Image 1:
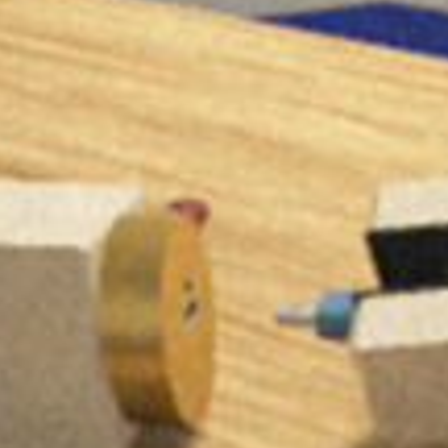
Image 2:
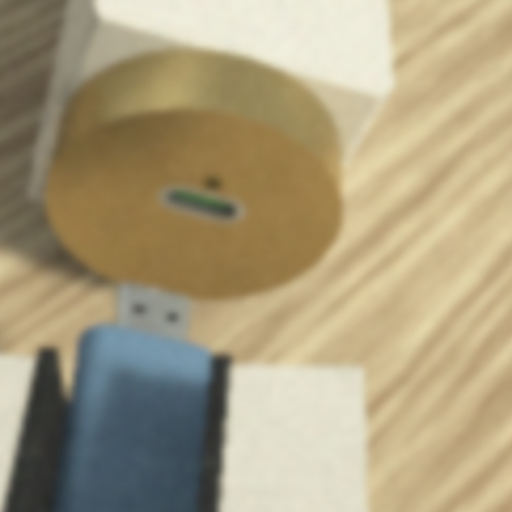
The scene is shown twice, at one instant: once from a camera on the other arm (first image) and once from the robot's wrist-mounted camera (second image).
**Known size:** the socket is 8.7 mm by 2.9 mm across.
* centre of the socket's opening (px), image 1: [190, 310]
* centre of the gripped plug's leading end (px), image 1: [278, 313]
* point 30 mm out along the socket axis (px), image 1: [369, 315]
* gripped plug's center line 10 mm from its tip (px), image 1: [339, 314]
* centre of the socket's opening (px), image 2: [202, 204]
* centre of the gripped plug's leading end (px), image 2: [154, 294]
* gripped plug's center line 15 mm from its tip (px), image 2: [142, 411]
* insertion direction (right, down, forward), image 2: [0.05, -0.60, 0.80]
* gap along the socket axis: 16 mm
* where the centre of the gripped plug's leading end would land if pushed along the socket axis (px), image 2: [167, 186]
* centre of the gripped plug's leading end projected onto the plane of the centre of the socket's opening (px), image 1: [182, 311]
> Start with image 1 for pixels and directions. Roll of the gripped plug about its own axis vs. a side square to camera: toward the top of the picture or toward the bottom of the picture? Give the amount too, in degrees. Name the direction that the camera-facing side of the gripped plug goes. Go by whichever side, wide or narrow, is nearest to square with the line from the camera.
Can't tell exactly from this view: probably between 5° down and 44° down. I'd look again from closer, or from another side.
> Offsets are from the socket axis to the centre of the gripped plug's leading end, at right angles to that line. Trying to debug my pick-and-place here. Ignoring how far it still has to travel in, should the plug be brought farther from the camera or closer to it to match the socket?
Farther
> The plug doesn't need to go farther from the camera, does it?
Yes, it does.
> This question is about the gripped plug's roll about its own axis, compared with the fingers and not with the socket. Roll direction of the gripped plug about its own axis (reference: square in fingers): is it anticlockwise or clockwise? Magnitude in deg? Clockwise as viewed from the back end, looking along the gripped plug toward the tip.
20° clockwise
